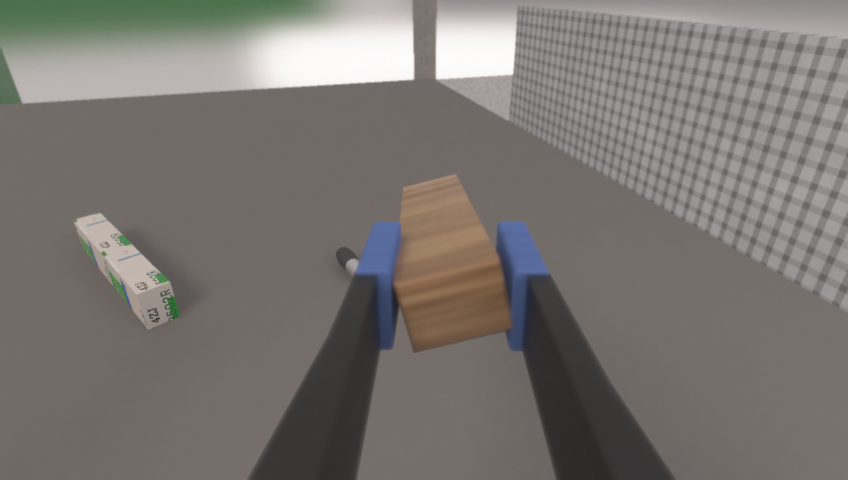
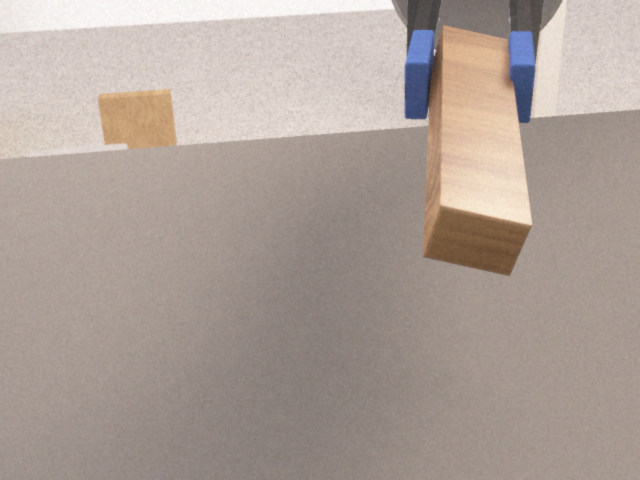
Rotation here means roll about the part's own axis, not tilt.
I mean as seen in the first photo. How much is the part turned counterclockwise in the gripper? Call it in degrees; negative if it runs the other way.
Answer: 13.7

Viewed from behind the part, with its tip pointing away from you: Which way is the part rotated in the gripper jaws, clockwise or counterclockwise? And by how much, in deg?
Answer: Counterclockwise, 13.7°

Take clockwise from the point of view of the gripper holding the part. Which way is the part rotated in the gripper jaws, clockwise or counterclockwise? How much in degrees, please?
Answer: Counterclockwise, 13.7°
